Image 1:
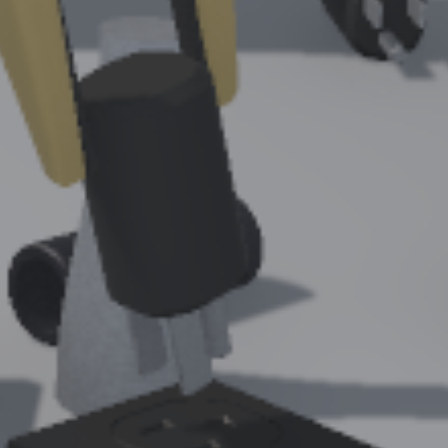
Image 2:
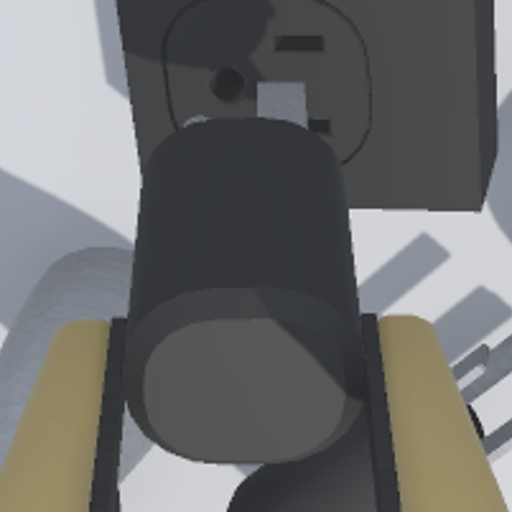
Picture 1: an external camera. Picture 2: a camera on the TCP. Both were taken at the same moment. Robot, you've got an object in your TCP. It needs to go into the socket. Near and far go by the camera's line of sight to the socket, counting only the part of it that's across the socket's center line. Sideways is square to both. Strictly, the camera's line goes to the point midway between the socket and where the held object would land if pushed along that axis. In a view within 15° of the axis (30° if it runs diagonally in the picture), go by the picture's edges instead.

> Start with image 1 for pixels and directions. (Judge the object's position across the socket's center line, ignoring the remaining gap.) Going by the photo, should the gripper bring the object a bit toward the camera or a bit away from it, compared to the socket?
A bit toward the camera, 1 mm.
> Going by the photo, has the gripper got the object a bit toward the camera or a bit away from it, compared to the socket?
A bit away from the camera, 1 mm.
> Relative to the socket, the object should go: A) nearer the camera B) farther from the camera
A
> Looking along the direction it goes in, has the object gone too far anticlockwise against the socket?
No
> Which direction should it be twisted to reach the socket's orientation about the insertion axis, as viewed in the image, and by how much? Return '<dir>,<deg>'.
counterclockwise,5
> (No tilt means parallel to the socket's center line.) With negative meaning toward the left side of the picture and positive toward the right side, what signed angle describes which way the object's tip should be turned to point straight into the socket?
-12°
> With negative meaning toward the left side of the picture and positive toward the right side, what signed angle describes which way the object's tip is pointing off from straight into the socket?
+12°
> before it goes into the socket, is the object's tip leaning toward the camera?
no
